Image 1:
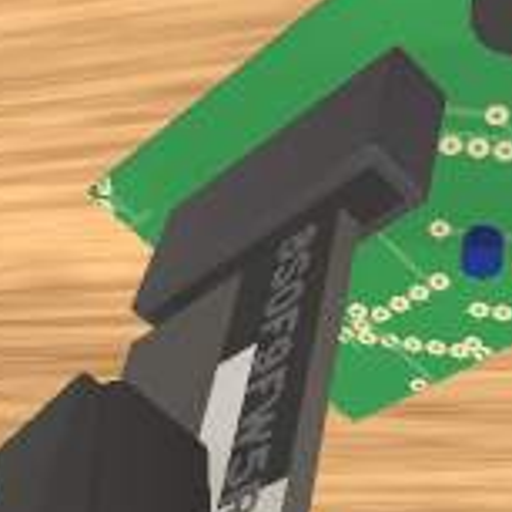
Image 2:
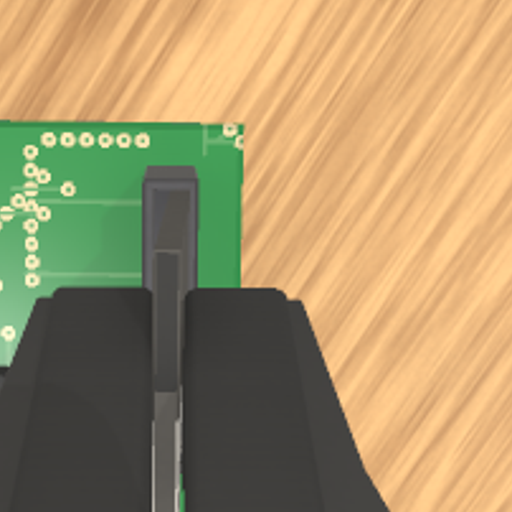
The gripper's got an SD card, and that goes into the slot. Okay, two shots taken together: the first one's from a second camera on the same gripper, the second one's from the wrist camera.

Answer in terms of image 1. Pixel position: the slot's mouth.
[266, 261]

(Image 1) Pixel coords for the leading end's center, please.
[237, 286]

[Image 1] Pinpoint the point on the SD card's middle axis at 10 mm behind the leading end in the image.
[213, 379]

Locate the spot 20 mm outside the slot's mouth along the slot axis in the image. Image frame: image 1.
[208, 450]

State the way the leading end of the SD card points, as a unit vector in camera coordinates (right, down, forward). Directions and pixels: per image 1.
[0.21, -0.71, 0.67]

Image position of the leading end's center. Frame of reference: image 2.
[178, 295]

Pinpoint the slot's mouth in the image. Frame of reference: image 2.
[169, 300]

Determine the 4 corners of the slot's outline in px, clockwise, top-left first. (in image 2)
[153, 189], [188, 189], [185, 407], [151, 406]

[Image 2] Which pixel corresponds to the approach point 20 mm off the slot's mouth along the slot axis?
[168, 353]

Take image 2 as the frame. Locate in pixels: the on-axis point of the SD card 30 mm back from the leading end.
[166, 391]

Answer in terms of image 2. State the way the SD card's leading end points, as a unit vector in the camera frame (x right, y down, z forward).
[0.02, -0.17, 0.99]

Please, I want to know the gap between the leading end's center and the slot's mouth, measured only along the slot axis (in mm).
3.1 mm

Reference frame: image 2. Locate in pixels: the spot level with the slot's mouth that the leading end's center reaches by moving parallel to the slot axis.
[178, 289]

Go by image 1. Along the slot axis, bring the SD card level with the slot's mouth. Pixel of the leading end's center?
[246, 260]

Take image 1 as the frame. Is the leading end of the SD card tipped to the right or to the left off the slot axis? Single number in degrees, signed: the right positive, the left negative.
-2.3

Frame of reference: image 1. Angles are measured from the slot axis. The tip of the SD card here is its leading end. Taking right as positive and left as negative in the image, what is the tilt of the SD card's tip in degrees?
-2.3°

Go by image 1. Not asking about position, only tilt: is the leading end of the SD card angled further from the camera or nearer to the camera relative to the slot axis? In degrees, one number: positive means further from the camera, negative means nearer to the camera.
-0.6

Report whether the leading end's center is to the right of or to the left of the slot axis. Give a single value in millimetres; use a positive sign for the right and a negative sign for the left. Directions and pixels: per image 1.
-1.6

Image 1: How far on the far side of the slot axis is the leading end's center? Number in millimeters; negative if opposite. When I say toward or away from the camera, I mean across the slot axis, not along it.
+0.6

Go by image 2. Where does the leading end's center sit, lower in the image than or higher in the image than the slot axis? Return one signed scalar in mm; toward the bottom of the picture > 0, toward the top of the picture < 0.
-1.3

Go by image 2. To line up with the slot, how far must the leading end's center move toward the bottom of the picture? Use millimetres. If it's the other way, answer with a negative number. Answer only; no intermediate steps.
+1.3
